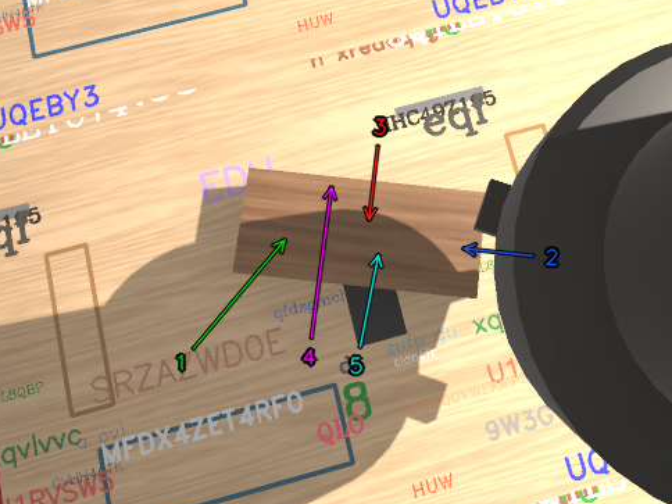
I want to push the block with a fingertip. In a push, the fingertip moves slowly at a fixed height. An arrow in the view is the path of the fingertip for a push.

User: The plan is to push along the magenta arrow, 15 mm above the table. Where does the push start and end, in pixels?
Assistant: From (311, 338) to (331, 187)

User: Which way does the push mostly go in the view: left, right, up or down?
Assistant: up

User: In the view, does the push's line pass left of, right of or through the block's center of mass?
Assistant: Left of it

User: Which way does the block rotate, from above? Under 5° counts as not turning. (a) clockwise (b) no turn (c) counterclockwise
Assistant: a
